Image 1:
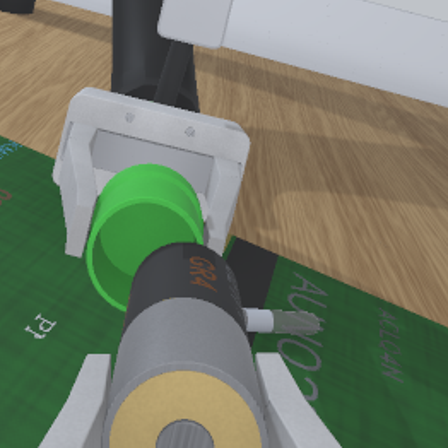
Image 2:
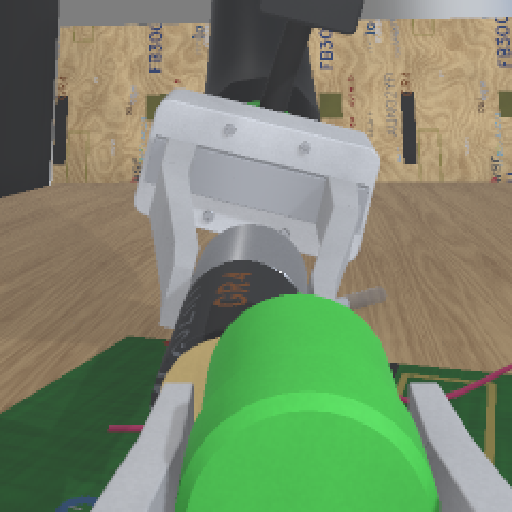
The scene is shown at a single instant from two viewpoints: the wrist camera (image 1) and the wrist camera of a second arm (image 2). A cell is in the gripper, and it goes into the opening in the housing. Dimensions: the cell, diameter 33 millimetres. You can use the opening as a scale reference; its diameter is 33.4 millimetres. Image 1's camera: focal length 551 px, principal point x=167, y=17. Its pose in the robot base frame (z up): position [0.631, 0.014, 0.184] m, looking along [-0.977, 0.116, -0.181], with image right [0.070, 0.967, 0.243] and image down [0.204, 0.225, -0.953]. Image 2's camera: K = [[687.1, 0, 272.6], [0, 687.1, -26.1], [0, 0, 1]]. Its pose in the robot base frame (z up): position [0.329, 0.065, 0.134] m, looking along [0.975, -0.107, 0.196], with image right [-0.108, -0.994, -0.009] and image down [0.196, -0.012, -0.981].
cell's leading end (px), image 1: x=184, y=295
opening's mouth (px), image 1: x=145, y=256
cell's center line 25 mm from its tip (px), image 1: x=184, y=342
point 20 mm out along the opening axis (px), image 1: x=143, y=287
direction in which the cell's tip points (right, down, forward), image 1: [0.03, 0.02, 1.00]
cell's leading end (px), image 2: x=229, y=410
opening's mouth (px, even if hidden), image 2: x=298, y=385
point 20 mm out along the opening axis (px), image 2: x=295, y=333
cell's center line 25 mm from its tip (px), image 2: x=240, y=345
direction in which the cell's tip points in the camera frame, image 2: [-0.04, 0.00, -1.00]
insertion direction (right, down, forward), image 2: [0.00, 0.00, -1.00]
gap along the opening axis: 3.5 mm
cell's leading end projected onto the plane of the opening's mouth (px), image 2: x=228, y=421
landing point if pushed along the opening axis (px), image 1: x=183, y=289
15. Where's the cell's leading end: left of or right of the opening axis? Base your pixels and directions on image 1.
right
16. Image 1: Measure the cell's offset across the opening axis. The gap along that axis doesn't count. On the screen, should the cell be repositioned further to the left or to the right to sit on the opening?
It should be repositioned further to the left.
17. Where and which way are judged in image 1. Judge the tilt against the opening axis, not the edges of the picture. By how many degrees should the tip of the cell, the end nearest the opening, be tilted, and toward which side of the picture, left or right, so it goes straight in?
2° to the left
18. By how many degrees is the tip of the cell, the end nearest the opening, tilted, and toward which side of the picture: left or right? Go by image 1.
2° to the right
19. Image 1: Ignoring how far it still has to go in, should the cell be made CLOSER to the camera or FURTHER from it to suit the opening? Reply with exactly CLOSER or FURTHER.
CLOSER
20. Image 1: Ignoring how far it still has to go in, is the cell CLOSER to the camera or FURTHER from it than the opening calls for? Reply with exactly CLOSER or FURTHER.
FURTHER
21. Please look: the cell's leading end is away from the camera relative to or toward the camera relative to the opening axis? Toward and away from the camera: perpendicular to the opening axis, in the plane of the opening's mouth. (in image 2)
away
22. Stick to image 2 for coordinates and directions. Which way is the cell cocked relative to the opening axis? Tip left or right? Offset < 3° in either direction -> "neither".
neither
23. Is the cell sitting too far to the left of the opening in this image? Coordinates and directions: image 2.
Yes
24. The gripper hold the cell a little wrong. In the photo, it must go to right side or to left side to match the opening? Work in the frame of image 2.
Right side
